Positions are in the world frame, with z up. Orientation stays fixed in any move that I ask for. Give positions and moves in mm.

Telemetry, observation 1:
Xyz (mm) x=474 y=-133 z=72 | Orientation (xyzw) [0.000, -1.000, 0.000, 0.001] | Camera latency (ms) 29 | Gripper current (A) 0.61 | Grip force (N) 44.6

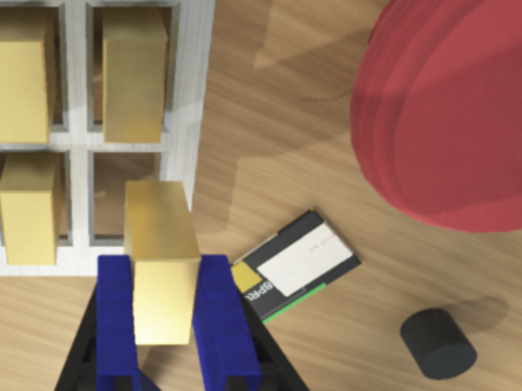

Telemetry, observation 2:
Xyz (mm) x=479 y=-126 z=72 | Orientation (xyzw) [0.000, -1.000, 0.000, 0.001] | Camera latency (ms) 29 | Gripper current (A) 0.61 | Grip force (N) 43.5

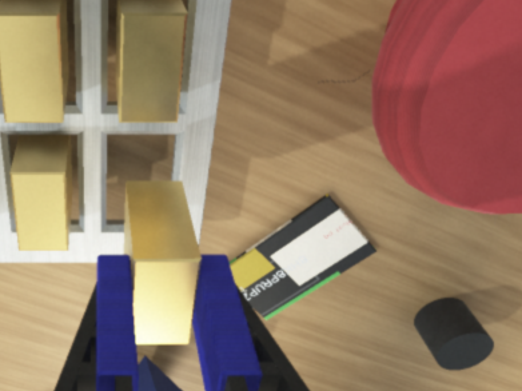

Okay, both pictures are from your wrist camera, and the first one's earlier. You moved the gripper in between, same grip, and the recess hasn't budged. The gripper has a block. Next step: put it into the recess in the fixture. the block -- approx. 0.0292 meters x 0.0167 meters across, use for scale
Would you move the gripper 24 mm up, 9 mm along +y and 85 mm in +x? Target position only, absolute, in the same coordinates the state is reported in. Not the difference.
x=564 y=-117 z=96
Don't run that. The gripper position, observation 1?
x=474 y=-133 z=72
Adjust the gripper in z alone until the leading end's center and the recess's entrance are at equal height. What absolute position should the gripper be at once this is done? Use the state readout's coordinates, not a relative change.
x=479 y=-126 z=51
